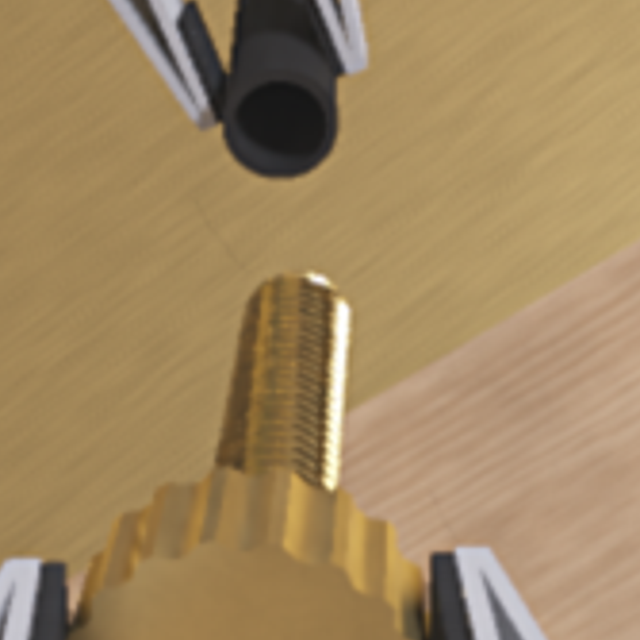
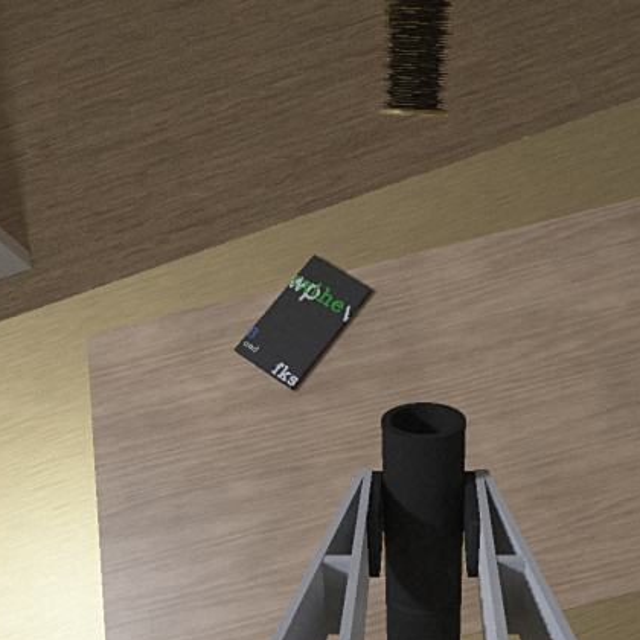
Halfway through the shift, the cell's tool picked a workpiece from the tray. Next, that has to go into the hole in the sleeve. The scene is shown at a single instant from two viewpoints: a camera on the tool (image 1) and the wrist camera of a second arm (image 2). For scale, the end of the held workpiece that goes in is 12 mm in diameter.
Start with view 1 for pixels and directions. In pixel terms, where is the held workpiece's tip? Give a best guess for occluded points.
[296, 317]

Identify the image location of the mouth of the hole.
[280, 125]

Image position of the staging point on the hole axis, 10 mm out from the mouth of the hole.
[279, 152]

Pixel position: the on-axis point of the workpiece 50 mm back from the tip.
[260, 588]

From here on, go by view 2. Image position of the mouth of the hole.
[423, 419]

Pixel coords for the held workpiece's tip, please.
[413, 114]

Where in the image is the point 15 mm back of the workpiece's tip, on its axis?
[417, 11]

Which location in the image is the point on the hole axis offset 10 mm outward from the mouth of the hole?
[423, 370]

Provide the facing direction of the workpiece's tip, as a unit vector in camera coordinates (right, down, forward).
[-0.05, 0.91, 0.40]

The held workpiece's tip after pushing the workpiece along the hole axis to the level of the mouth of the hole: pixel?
[414, 413]

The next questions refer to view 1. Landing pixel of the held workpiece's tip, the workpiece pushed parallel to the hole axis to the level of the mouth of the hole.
[298, 137]

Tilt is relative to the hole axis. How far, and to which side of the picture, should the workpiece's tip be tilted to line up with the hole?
3° to the left

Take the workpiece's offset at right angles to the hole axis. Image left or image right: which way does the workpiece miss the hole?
Image right

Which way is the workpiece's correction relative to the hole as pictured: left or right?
Left

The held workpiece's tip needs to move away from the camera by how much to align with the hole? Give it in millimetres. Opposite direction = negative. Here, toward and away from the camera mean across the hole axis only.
-1.7

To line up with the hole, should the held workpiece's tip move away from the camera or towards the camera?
Towards

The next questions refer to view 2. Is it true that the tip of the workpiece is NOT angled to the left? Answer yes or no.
no

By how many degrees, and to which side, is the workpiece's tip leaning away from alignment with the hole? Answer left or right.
3 degrees, left
